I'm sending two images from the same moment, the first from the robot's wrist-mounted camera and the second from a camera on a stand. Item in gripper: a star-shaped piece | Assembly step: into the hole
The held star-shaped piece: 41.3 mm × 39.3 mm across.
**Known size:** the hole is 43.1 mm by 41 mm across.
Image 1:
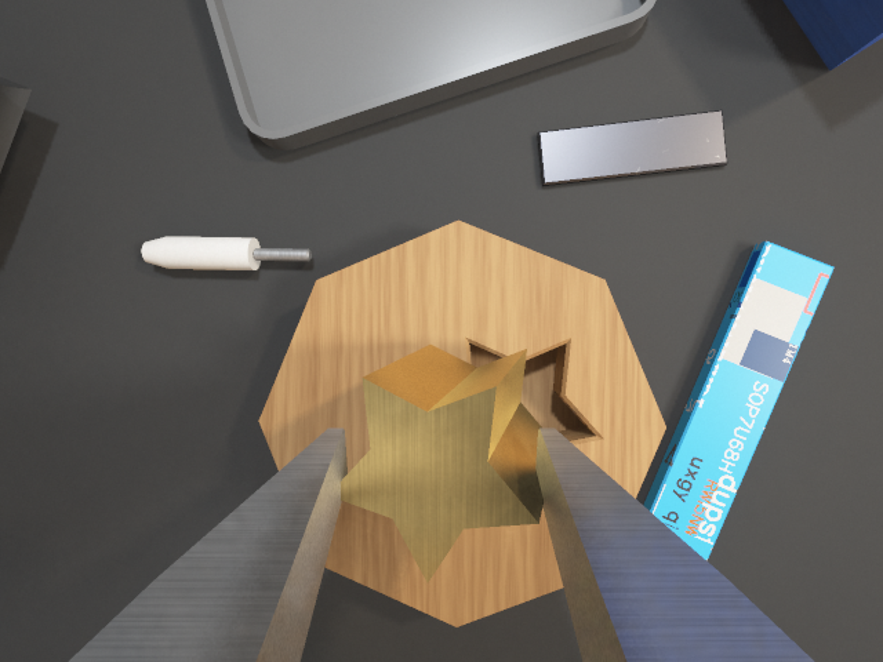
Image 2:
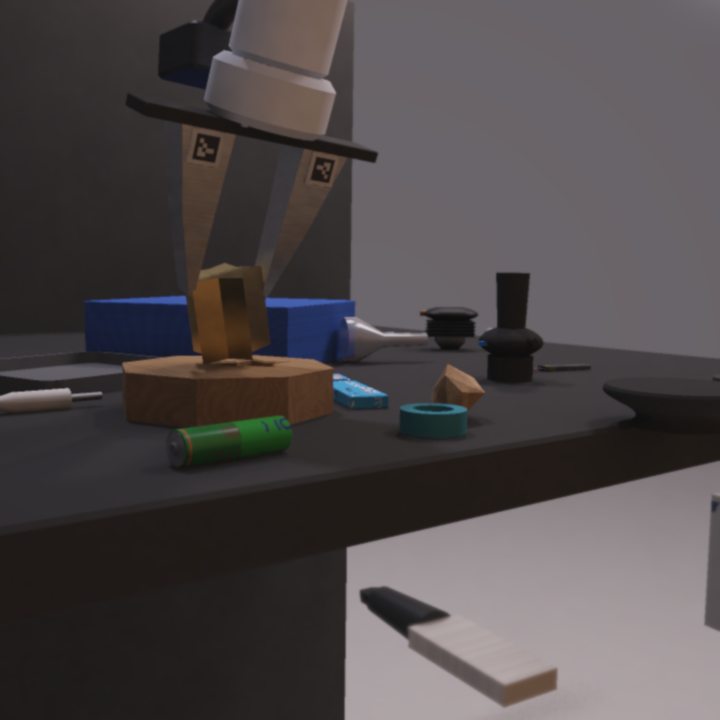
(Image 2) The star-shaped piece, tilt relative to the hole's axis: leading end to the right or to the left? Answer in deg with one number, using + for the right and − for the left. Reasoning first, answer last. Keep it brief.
Leading end at (231, 351)
30 mm back along its center line: (223, 296)
If it were straight, that would be at (231, 294)
The difference has a component of 7.0 px to the left
At about 1.94 px/mm, that's 7.0 / 1.94 = 3.6 mm
Its tail end leans asin(3.6 / 30) = 7° that way, so its leading end points to the right
So: 7

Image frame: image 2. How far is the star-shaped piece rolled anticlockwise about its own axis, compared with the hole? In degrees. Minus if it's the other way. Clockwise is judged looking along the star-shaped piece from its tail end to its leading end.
-1

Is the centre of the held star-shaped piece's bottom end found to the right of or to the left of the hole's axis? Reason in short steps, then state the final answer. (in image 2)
Leading end at (231, 351), hole at (249, 362)
Gap along the axis ≈ 6.7 mm
Pushed straight in, it lands at (231, 364)
Its miss has a component of 18.1 px to the left
Scale that way ≈ 1.89 px/mm
Offset = 18.1 / 1.89 = 9.6 mm
So: left

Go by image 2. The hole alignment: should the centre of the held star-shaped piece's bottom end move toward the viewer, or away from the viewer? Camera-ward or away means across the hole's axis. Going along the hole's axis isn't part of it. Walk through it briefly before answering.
Leading end at (231, 351), hole at (249, 362)
Gap along the axis ≈ 6.7 mm
Pushed straight in, it lands at (231, 364)
Its miss has a component of 1.2 px toward the viewer
Scale that way ≈ 0.2 px/mm
Offset = 1.2 / 0.2 = 6.0 mm
So: away

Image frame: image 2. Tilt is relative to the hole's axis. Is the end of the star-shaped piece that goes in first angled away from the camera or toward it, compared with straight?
away

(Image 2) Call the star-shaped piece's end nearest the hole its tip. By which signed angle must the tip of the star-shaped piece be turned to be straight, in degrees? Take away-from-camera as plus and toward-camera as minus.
-12°

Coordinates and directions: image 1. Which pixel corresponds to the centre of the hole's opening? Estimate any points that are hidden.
(517, 409)

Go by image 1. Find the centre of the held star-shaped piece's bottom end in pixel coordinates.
(476, 412)

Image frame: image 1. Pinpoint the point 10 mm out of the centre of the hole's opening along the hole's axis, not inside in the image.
(520, 415)

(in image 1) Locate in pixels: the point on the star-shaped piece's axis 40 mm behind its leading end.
(432, 468)

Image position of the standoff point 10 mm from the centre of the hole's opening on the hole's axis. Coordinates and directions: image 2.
(249, 344)

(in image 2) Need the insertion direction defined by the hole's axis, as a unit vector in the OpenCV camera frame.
[-0.01, 0.99, 0.10]

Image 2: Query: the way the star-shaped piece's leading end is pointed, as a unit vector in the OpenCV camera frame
[0.08, 0.94, 0.33]

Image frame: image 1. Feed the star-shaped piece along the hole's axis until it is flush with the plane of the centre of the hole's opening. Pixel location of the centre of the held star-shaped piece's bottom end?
(476, 408)
